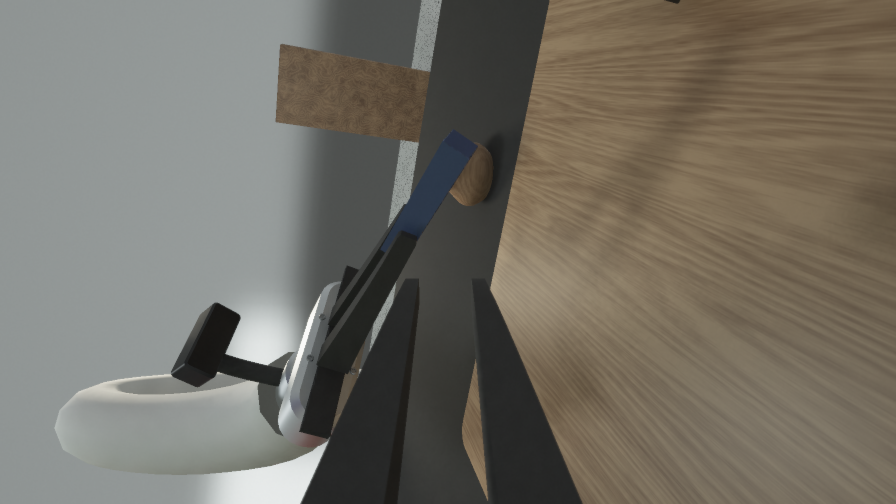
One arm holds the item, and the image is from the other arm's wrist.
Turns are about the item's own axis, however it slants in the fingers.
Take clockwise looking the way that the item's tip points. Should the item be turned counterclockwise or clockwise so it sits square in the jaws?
Clockwise

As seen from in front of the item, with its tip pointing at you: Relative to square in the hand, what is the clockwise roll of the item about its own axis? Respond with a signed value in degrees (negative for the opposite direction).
18.7
